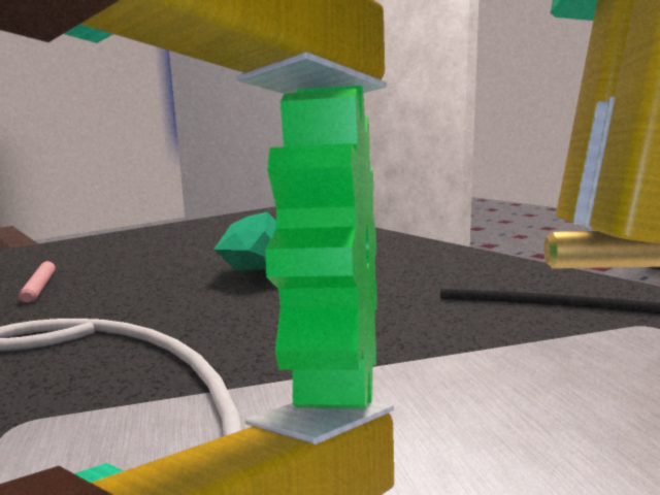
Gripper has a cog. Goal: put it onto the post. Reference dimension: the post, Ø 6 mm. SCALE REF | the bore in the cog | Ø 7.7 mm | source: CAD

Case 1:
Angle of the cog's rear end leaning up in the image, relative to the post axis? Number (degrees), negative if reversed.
-0.2
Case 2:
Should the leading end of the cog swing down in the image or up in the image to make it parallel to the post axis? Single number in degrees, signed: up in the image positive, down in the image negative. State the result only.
-0.2
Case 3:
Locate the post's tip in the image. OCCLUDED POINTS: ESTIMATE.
(546, 250)
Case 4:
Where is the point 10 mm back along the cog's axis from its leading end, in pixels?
(309, 248)
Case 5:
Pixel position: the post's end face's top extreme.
(546, 237)
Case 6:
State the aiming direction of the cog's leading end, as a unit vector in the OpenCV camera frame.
[0.99, -0.03, -0.13]
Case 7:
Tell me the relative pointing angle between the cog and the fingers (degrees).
57.5
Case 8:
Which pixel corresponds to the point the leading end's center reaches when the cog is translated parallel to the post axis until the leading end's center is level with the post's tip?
(546, 242)
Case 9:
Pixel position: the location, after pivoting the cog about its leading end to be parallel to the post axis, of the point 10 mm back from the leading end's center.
(309, 248)
